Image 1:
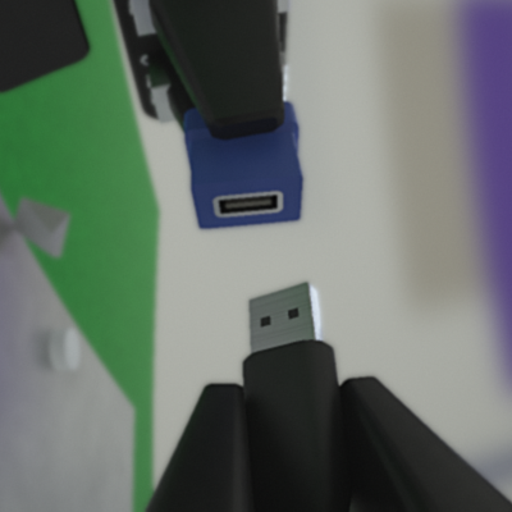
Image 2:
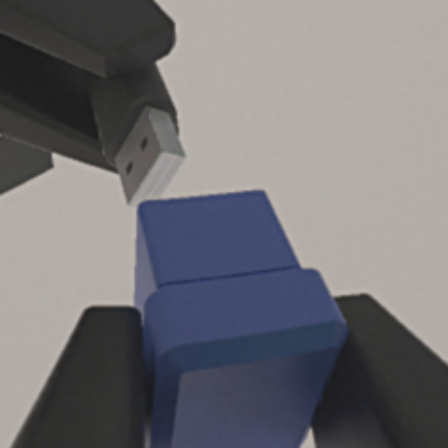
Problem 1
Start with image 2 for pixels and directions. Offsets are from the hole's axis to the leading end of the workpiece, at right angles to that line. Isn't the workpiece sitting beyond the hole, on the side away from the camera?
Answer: Yes
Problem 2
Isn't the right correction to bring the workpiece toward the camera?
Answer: Yes
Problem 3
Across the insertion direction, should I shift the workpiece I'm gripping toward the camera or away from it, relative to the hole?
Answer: I should shift it toward the camera.
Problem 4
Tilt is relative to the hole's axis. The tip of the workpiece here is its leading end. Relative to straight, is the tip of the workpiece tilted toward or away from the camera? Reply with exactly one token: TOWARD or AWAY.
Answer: AWAY
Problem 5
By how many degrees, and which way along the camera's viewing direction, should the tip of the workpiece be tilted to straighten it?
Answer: 3° toward the camera
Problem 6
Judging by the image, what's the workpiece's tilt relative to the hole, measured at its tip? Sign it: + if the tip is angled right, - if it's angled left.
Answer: 2°
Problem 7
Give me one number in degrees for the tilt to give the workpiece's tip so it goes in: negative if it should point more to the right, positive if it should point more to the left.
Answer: +2°
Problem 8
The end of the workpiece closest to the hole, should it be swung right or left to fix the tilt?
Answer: It should be swung left.
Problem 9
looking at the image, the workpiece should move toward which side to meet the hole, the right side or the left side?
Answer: the right side
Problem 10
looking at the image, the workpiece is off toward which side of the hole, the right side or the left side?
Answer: the left side
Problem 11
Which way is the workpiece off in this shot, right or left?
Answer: It's off to the left.
